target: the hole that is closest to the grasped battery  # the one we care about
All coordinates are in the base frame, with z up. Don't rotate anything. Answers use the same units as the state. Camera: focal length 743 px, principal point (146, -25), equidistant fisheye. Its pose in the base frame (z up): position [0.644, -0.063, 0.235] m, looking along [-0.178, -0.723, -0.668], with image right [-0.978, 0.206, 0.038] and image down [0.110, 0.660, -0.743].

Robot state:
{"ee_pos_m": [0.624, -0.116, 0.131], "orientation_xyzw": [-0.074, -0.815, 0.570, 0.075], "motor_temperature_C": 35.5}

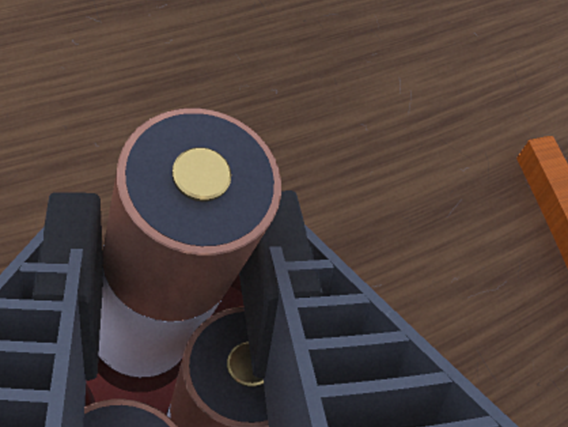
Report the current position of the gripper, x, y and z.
[0.624, -0.116, 0.131]
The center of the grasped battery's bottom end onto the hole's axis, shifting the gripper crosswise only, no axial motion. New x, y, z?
[0.624, -0.116, 0.131]
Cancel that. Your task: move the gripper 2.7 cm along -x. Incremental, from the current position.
[-0.027, 0.000, 0.000]
